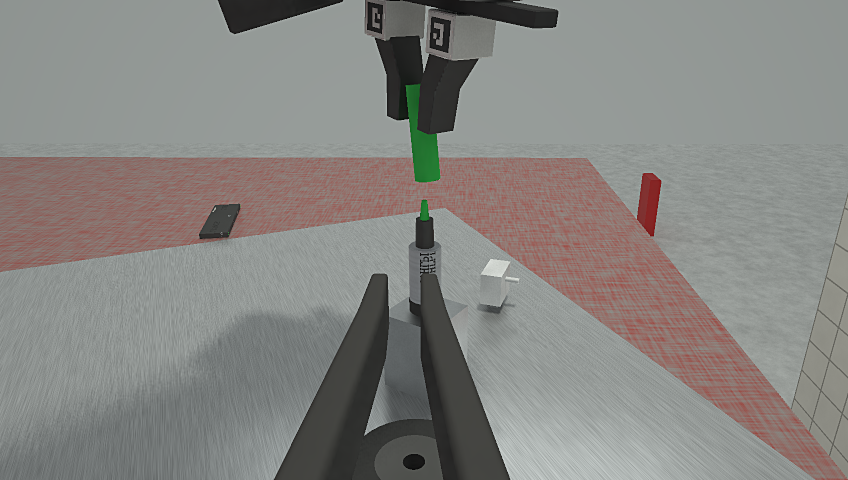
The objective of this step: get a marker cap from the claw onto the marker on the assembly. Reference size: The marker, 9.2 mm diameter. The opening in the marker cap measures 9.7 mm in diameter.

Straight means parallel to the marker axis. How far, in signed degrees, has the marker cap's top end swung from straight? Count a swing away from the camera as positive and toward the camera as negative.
+5.4°
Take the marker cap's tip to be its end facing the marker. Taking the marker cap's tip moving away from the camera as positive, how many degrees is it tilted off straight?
-5.4°
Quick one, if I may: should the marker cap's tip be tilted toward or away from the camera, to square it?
Away
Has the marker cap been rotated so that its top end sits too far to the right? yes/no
no
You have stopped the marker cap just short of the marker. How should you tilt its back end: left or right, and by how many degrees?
Right, 4.7°
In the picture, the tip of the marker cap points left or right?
right
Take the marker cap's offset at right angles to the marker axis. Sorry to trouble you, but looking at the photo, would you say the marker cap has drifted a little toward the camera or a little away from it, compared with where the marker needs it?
away
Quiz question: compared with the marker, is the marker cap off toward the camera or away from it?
Away from it
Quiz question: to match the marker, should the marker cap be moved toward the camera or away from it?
Toward it
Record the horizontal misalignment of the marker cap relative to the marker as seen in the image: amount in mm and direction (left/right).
1.7 mm right
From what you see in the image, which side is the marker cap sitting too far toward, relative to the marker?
The right
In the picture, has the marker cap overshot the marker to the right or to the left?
It has overshot to the right.
